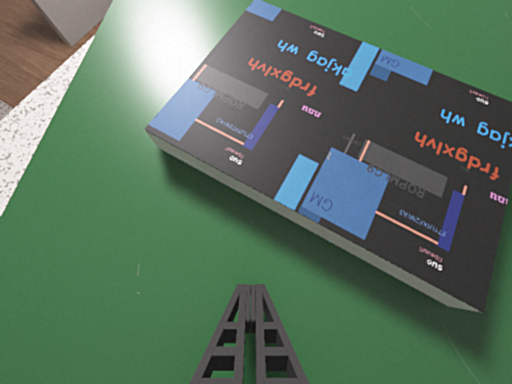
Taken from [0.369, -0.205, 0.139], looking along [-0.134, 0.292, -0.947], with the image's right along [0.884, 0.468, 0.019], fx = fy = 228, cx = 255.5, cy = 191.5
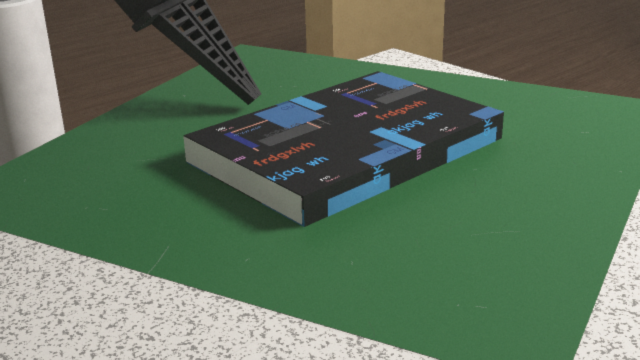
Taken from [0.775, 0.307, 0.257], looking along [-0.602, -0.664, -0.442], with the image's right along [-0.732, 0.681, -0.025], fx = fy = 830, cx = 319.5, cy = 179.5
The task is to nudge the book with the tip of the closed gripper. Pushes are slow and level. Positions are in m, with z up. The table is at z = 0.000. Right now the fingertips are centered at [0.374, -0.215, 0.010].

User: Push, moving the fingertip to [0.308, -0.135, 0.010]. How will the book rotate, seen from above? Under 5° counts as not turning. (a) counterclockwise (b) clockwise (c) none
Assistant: b
